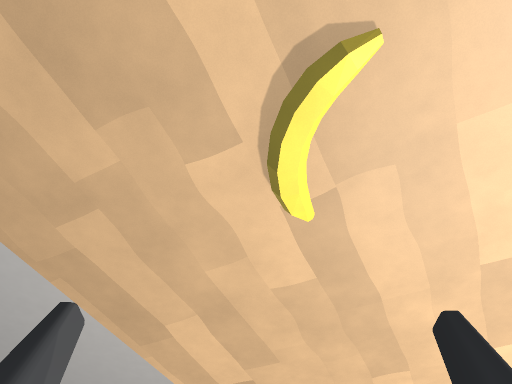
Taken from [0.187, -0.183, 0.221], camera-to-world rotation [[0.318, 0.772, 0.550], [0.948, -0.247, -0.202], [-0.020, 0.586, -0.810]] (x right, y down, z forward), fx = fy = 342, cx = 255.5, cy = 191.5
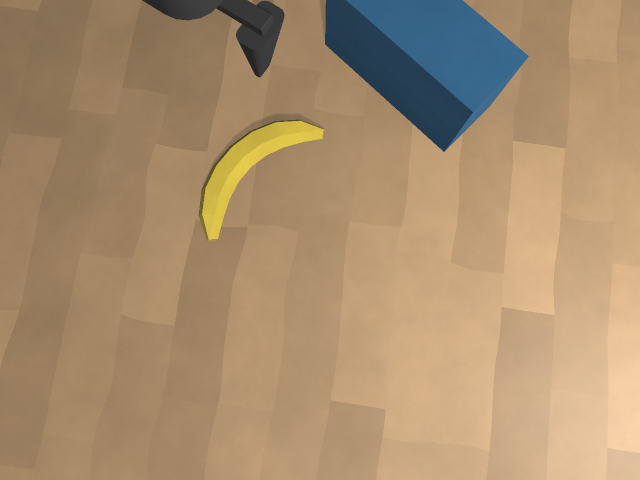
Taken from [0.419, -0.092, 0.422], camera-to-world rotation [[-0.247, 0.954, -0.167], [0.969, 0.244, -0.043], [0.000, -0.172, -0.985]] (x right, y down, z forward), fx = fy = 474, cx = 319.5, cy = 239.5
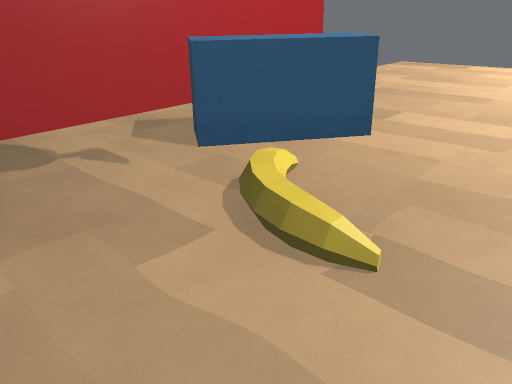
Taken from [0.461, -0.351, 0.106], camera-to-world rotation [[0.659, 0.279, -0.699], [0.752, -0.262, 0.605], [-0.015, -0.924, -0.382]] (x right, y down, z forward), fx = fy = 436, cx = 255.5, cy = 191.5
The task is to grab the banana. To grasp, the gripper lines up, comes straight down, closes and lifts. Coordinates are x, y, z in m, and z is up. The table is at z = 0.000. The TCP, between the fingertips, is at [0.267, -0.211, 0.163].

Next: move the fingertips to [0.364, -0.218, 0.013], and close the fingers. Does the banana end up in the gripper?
No
